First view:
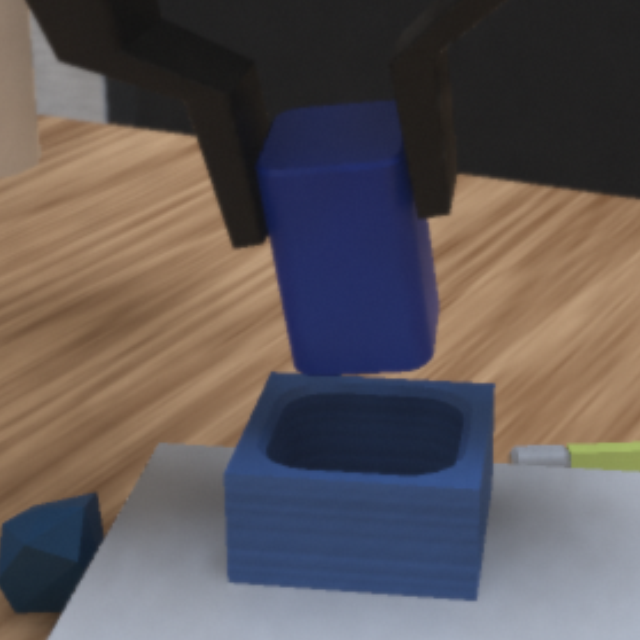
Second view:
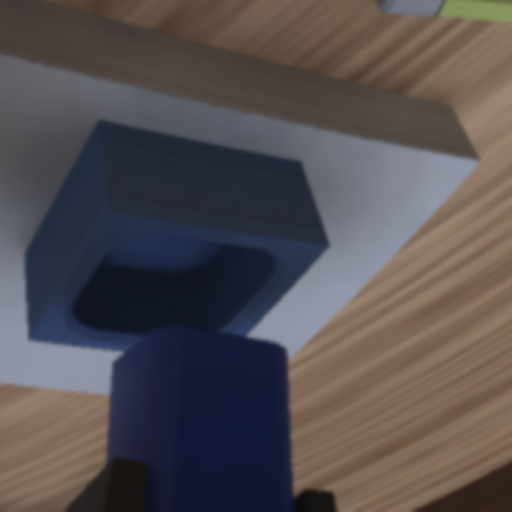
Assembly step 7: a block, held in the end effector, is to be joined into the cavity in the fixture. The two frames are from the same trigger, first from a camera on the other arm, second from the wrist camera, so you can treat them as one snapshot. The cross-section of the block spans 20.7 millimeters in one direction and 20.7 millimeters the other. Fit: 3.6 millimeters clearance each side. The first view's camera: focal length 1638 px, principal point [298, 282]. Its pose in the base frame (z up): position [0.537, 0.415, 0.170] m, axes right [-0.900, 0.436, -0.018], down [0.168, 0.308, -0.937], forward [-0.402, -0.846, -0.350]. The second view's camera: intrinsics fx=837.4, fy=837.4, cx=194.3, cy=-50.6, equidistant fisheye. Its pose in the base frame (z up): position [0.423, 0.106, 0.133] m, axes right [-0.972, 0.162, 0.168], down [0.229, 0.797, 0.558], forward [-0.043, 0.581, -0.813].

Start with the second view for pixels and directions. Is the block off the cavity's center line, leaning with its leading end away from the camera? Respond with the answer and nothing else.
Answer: No
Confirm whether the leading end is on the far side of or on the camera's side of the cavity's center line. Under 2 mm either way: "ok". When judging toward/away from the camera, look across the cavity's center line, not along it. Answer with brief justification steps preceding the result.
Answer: The second view: leading end at [198, 355], cavity at [174, 298]
The first view: leading end at [368, 337], cavity at [366, 426]
Let g be the gap along the axis, d the offset away from the second view's camera, and s the offset to the right in the second view
s ≈ 1.8 mm
In the second view it looks 8.9 mm out along the axis: 0.85 g + 0.52 d = 8.9
In the first view it looks 13.1 mm out along the axis: 0.9 g - 0.4 d + 0.17 s = 13.1
Solving: g = 12.6 mm, d = -3.5 mm
Answer: Camera's side
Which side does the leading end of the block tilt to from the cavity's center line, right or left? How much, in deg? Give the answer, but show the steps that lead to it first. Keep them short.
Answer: Leading end at [198, 355]
20 mm back along its center line: [196, 488]
If it were straight, that would be at [224, 481]
The difference has a component of 29.1 px left
At about 7.64 px/mm, that's 29.1 / 7.64 = 3.8 mm
Its back end leans asin(3.8 / 20) = 11° that way, so its leading end points right
Answer: Right, 11°
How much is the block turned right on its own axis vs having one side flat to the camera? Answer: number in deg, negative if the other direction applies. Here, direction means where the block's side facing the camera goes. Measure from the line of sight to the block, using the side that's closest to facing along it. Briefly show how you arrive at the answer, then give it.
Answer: Across its leading end, its midline runs from [135, 343] to [257, 365]
Square to the camera, that would run from [130, 354] to [265, 355]
So it's rolled about 26° right
Answer: 26
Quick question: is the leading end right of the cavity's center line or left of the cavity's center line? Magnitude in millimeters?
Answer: Right, 1.8 mm
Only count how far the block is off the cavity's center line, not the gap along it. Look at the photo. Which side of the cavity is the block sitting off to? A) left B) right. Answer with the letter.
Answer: B
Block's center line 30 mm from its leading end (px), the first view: [339, 158]
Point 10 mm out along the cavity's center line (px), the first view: [366, 364]
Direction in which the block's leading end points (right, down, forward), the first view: [0.16, 0.85, 0.50]
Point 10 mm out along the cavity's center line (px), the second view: [184, 353]
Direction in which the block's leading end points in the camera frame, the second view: [0.01, -0.66, 0.75]
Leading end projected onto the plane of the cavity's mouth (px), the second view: [183, 284]
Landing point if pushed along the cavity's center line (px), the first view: [368, 414]
